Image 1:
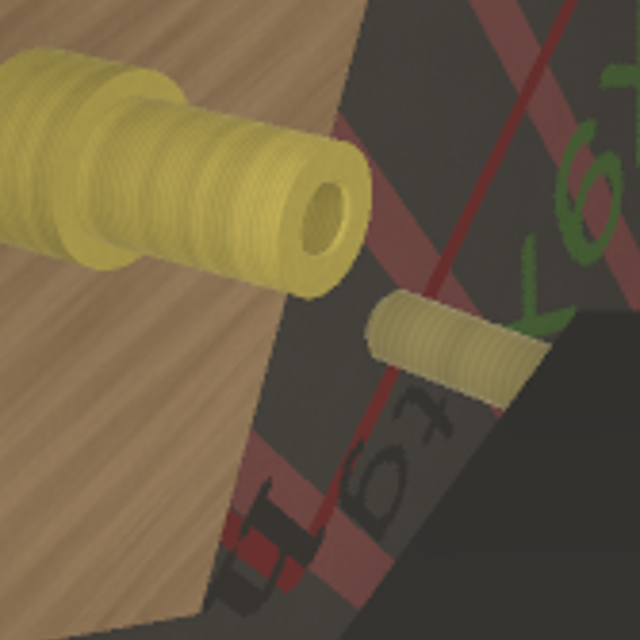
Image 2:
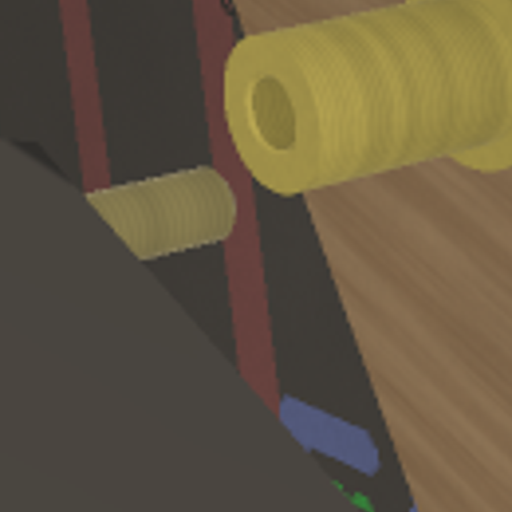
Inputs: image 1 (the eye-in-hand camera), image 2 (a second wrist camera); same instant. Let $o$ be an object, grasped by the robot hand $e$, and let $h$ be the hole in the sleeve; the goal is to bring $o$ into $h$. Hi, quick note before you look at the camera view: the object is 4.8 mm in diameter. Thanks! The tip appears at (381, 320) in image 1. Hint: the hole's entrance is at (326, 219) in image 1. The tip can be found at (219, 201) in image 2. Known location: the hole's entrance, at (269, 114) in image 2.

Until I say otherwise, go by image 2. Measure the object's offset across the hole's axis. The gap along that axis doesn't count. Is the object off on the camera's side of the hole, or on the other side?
the camera's side
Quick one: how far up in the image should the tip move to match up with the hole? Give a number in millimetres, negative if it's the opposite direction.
5
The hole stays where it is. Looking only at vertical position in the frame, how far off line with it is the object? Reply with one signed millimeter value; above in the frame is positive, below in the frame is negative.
-5 mm
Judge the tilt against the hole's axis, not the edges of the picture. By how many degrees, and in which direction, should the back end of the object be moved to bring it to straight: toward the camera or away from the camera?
5°, away from the camera
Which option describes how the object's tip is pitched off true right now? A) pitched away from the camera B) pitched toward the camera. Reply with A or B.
A
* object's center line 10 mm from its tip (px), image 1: (509, 370)
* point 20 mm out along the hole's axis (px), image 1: (575, 282)
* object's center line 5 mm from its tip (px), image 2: (157, 216)
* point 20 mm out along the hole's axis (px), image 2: (22, 172)
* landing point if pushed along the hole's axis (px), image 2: (337, 171)
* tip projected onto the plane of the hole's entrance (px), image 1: (262, 288)
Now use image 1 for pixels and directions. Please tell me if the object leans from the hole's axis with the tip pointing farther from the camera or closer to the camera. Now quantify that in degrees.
0°
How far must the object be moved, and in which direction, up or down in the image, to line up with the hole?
6 mm up
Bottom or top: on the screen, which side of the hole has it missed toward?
bottom
